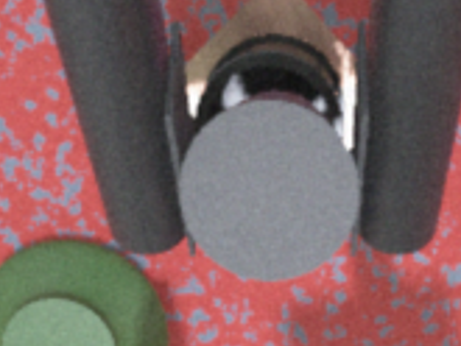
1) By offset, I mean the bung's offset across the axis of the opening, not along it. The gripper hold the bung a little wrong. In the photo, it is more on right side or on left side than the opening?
Right side
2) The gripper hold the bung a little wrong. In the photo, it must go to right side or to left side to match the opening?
Left side
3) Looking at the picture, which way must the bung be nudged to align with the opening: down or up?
Up
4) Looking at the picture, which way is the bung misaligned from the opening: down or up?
Down
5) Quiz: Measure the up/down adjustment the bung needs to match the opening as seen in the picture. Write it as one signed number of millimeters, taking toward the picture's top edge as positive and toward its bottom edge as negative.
+1.6 mm
